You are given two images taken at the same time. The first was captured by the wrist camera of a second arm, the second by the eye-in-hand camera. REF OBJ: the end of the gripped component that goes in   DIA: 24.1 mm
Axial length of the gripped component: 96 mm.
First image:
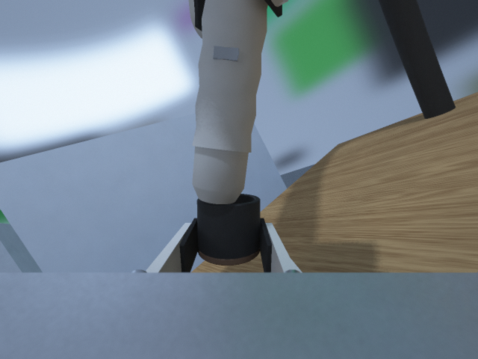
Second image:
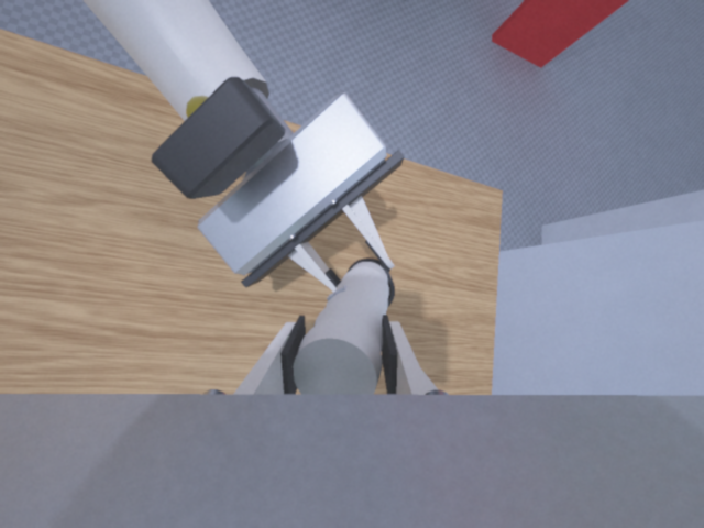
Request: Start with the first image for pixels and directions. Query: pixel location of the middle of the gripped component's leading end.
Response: [217, 198]

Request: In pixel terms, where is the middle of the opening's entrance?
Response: [228, 198]

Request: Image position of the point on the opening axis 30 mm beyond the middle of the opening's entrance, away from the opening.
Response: [228, 138]

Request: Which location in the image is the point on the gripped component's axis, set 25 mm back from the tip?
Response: [222, 144]

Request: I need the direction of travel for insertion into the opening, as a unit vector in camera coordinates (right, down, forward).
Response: [0.00, 1.00, 0.09]

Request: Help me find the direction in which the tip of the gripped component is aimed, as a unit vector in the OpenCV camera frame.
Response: [-0.12, 0.98, 0.17]

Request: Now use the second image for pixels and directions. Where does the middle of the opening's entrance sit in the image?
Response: [369, 291]

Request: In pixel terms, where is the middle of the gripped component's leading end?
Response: [368, 278]

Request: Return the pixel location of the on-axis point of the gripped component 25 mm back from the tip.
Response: [363, 291]

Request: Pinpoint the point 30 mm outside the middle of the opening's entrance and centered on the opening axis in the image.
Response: [372, 310]

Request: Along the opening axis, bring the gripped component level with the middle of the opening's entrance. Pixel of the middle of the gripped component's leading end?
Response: [368, 277]

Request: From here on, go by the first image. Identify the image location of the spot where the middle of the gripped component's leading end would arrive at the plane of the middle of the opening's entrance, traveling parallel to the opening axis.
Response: [217, 201]

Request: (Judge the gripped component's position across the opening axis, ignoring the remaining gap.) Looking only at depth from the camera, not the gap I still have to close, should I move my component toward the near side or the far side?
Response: Toward the far side.

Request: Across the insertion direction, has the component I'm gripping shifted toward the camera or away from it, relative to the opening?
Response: It has shifted toward the camera.

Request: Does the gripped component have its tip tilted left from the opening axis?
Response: yes

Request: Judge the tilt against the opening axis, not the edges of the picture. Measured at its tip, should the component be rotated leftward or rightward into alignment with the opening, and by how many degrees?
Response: Rightward, 6.3°
